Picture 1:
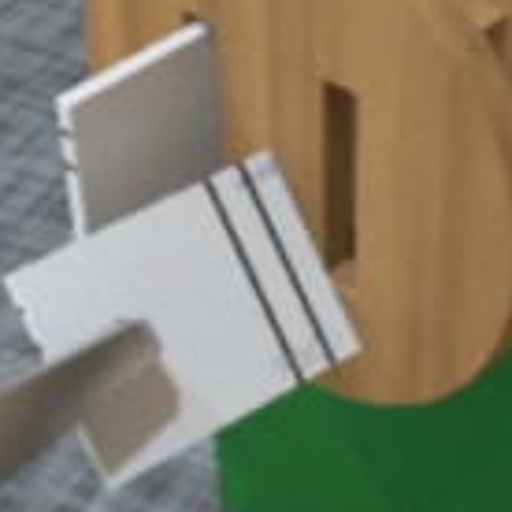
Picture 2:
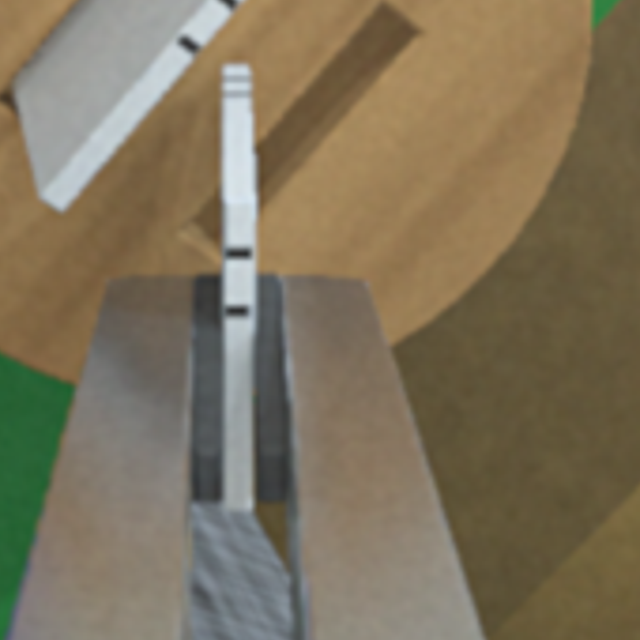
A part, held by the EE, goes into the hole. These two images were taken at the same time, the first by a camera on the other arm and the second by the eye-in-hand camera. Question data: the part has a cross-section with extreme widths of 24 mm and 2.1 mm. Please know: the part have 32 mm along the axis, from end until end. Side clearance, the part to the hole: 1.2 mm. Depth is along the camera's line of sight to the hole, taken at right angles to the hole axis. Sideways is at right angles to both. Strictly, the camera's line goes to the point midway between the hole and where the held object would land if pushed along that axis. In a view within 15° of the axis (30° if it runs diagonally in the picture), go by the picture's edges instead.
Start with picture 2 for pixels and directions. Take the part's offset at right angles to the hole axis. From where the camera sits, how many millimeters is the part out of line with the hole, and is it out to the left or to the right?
8 mm, to the left
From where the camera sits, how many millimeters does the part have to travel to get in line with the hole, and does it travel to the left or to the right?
8 mm, to the right
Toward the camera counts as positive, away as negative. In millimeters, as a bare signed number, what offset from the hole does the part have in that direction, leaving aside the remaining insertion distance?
-2
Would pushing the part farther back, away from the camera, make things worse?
Yes
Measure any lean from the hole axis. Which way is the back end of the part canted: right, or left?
It's canted left.
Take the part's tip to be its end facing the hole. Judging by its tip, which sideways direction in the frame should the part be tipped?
Left
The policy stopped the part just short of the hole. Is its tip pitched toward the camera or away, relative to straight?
Its tip is pitched away from the camera.
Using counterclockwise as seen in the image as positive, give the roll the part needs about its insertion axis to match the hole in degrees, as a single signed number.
-40
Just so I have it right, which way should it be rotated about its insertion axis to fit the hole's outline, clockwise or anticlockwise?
Clockwise
